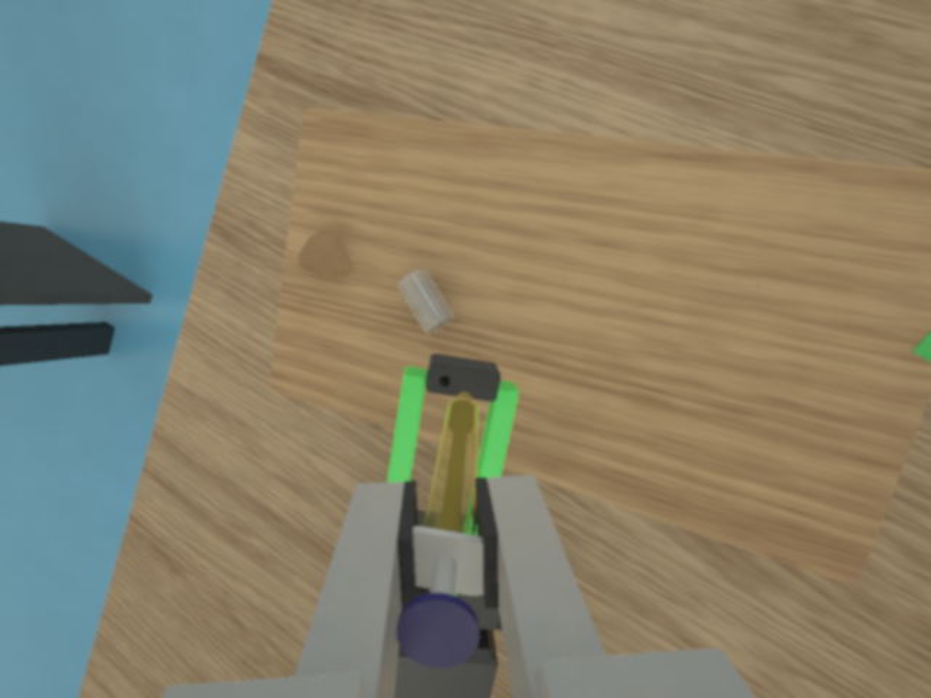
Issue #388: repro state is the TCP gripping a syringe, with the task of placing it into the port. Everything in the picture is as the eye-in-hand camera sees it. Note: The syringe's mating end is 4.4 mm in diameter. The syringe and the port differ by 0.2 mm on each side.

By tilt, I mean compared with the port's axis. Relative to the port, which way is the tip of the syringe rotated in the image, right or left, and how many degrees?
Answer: Right, 5 degrees
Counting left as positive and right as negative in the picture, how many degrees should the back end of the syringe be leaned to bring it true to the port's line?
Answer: -5°
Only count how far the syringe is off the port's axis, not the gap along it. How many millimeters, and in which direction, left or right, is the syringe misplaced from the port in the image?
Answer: 6.5 mm, right
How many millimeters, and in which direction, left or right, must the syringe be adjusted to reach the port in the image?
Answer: 6.5 mm, left
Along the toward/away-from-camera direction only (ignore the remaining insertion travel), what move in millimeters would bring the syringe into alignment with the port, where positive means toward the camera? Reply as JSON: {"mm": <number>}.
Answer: {"mm": -2.1}
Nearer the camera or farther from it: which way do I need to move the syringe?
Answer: Farther from it.
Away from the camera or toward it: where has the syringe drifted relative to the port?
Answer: Toward it
